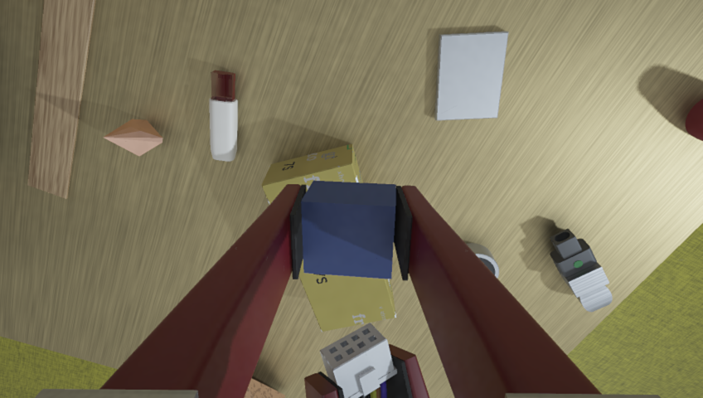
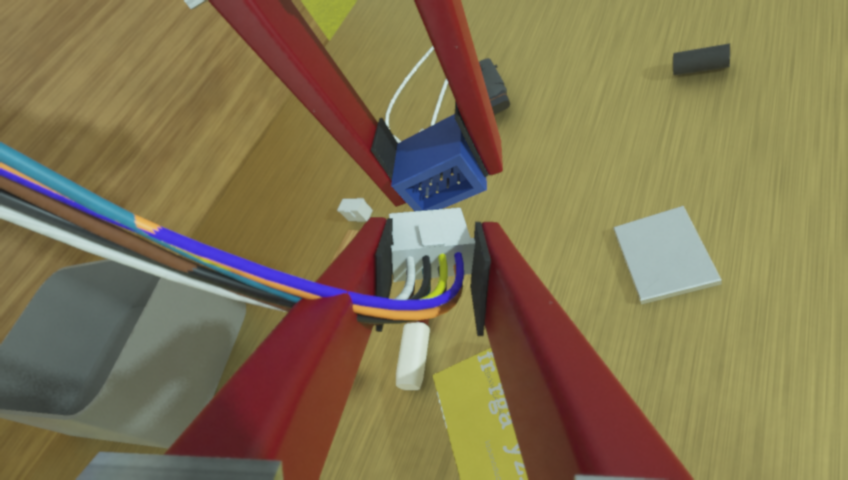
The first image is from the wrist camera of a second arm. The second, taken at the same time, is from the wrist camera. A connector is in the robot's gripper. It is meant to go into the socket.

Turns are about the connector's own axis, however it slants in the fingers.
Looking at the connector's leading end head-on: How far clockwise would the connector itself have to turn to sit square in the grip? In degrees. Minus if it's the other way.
0
